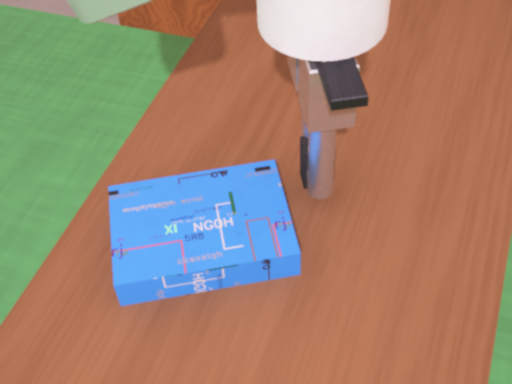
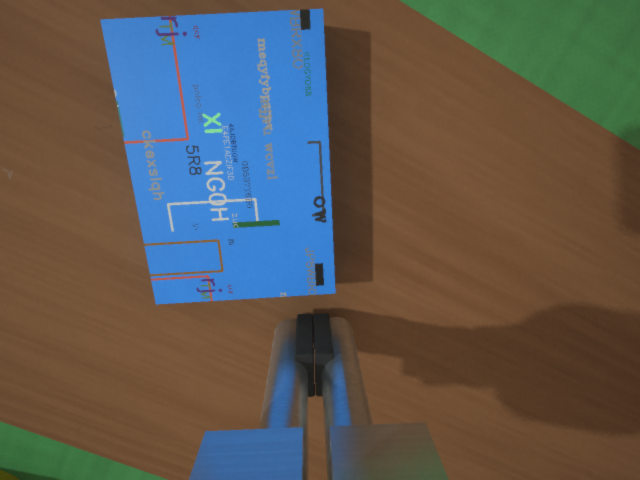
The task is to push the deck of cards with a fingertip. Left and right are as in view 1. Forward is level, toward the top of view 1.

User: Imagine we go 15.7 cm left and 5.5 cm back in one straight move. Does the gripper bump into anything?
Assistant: Yes
